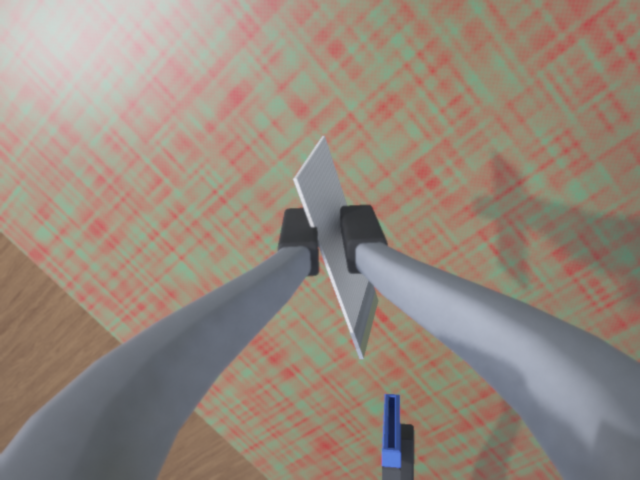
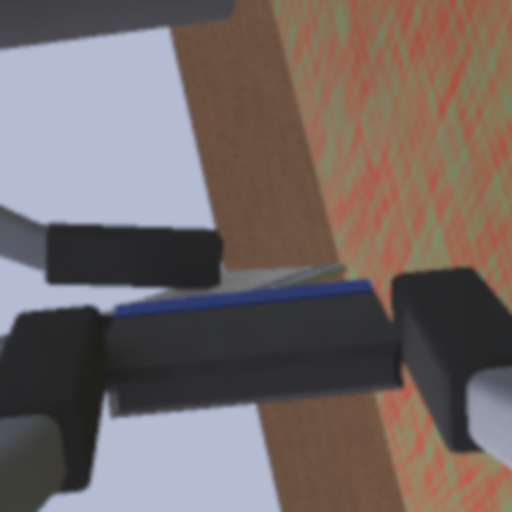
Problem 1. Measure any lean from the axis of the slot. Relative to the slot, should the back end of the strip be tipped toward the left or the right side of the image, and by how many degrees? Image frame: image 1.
Toward the right side, 13.9 degrees
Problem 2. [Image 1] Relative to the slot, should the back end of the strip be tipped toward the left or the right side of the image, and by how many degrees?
Toward the right side, 13.9 degrees
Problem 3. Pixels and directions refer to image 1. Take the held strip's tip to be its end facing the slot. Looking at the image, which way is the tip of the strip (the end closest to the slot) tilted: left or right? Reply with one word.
right
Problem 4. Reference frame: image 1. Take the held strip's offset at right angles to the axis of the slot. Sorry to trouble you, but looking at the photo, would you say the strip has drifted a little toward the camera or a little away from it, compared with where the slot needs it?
away
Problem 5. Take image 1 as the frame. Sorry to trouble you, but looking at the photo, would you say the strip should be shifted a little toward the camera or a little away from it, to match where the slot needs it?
toward
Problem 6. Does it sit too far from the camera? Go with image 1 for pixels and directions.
Yes.
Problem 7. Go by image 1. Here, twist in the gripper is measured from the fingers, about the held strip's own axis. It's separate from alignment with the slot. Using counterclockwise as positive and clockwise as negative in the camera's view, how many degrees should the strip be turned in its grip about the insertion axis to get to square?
+17.5°
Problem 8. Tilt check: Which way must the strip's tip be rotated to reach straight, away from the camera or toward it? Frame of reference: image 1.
The tip must be rotated 17.8° toward the camera.
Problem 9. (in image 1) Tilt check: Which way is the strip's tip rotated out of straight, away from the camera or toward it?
The tip is rotated 17.8° away from the camera.
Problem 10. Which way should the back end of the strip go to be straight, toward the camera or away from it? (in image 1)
Away from the camera, by 17.8°.
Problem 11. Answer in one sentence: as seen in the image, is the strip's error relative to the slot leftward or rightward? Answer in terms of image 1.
Its error is leftward.
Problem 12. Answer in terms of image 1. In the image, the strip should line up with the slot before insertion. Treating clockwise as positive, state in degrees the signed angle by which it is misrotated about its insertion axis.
+10.0°
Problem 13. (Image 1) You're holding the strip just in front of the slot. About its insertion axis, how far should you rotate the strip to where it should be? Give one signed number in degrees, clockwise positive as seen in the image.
-10.0°
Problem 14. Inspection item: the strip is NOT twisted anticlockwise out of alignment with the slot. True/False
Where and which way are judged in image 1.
True
